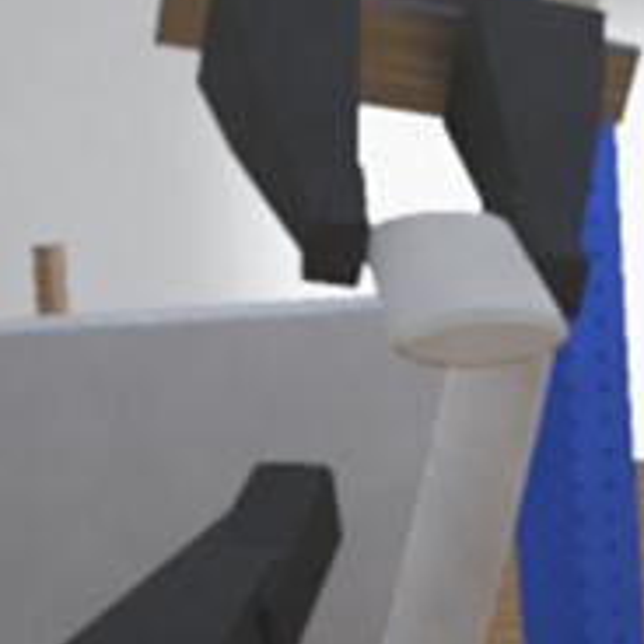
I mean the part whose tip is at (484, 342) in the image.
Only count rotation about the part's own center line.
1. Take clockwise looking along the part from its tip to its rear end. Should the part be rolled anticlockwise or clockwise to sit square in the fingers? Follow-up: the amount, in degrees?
10° clockwise
